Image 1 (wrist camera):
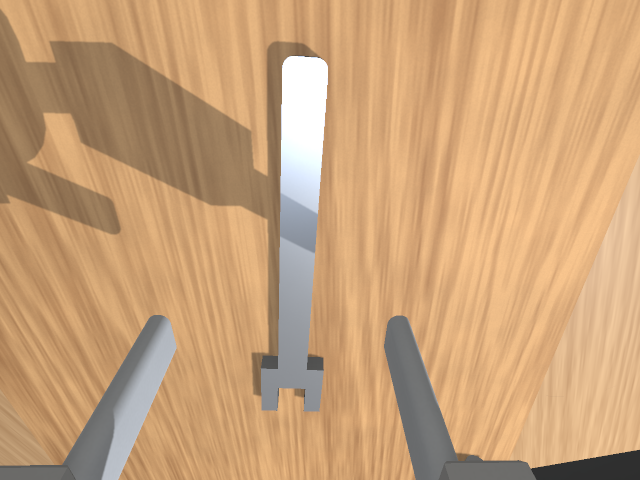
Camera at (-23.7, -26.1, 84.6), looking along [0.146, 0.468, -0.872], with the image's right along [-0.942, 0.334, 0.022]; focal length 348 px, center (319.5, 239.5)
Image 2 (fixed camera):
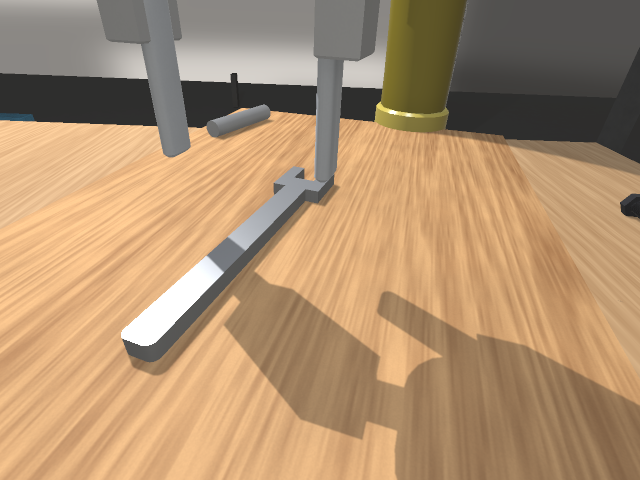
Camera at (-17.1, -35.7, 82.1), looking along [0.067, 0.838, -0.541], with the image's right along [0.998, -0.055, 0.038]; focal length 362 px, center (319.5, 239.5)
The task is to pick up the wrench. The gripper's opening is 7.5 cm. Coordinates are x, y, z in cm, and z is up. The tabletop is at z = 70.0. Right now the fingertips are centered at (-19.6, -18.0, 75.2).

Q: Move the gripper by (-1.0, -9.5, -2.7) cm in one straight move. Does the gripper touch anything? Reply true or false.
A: false

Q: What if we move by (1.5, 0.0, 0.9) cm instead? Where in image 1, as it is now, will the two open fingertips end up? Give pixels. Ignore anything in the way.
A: (127, 362) and (348, 362)
